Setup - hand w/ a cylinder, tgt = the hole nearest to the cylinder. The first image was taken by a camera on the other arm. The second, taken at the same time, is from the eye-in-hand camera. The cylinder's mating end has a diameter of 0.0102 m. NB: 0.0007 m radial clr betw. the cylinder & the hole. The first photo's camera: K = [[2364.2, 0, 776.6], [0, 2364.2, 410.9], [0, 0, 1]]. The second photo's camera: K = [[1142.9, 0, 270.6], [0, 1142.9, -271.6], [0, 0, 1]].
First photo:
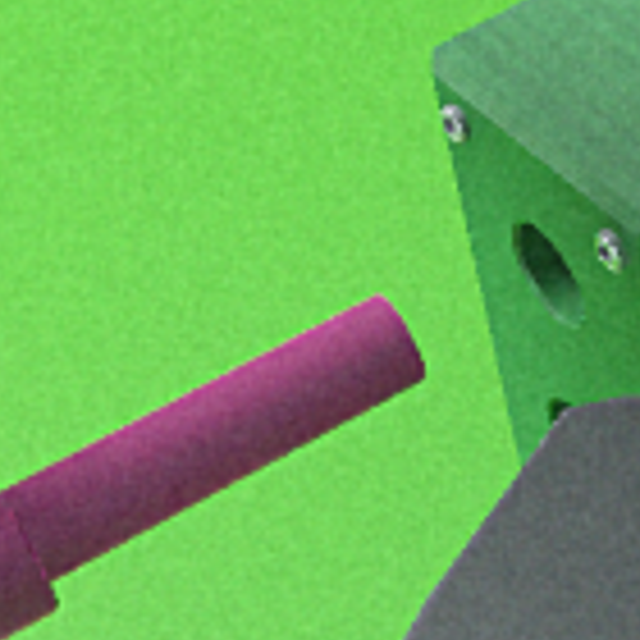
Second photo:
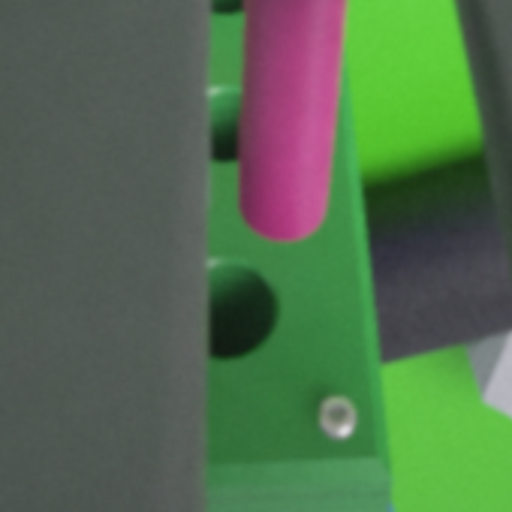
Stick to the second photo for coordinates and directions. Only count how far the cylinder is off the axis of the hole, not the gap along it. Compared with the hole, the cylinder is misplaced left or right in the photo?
Right

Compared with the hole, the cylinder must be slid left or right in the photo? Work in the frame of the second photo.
Left

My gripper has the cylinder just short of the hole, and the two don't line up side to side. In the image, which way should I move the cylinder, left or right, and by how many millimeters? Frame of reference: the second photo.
Left, 6.9 mm

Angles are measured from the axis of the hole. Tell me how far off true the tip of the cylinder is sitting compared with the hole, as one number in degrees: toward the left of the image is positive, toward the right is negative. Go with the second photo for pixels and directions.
3°

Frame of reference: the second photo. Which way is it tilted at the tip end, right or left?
left

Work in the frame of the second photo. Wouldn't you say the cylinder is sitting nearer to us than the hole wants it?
No

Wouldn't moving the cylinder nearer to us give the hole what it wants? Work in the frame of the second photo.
Yes
